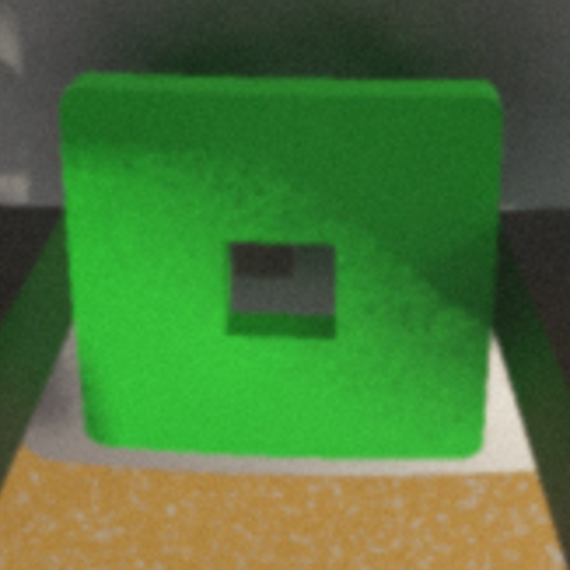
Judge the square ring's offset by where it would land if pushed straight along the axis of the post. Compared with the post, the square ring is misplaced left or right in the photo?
Right
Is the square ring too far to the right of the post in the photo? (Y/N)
Y
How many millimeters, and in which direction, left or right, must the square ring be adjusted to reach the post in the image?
2 mm, left
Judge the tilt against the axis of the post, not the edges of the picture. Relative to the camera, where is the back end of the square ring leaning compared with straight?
Away from the camera
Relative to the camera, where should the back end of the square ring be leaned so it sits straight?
Toward the camera
